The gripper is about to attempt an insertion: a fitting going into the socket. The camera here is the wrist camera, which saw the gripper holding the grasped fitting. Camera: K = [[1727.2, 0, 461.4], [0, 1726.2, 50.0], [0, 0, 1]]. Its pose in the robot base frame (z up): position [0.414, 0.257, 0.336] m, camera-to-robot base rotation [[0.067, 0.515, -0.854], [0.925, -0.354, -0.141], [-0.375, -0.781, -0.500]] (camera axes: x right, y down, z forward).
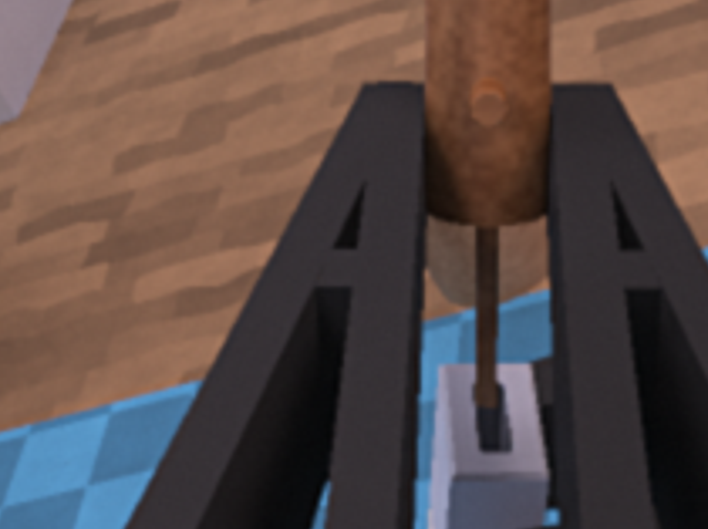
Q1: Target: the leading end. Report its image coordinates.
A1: (486, 389)

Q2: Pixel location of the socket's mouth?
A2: (492, 416)

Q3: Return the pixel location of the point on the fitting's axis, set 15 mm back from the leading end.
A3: (487, 181)

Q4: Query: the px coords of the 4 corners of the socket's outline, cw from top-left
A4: (471, 382), (504, 381), (513, 452), (479, 452)

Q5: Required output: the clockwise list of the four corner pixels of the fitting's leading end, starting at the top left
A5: (475, 372), (496, 372), (497, 407), (475, 407)

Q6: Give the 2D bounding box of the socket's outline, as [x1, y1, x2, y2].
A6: [471, 381, 513, 452]

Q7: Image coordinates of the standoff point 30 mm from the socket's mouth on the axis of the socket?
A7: (525, 64)

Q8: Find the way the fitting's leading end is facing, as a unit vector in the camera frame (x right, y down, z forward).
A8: [0.00, 0.98, 0.20]

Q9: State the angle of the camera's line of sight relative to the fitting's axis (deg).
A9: 67 degrees

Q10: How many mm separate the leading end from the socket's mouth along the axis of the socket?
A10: 3.9 mm

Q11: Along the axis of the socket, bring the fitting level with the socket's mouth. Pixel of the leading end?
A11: (482, 429)

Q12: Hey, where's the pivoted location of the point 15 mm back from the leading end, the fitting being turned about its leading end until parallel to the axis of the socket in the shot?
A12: (501, 219)

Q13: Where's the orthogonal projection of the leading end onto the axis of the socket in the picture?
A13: (496, 376)

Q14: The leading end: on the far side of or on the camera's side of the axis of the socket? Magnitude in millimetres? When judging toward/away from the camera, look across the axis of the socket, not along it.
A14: camera's side, 1.4 mm

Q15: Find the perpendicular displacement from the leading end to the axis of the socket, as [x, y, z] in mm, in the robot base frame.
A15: [-1.3, 0.7, -0.3]

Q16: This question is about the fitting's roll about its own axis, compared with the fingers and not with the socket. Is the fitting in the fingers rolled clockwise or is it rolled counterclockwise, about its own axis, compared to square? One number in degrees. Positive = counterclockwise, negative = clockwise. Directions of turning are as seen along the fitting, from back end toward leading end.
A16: 0

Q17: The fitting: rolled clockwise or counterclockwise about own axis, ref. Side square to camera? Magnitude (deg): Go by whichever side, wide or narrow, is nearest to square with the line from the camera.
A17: 0 degrees

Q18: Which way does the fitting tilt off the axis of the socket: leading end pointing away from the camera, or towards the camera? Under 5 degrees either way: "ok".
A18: towards

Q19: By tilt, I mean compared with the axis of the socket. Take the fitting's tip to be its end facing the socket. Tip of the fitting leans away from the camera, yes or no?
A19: No

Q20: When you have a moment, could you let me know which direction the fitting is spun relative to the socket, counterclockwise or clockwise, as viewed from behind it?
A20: Clockwise

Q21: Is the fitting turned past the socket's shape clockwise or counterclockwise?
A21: clockwise

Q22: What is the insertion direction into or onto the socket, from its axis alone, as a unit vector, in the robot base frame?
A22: [-0.03, -0.43, -0.90]

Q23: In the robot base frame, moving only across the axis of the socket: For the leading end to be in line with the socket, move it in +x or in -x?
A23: -x

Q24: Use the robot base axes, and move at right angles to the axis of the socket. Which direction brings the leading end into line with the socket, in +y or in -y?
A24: +y
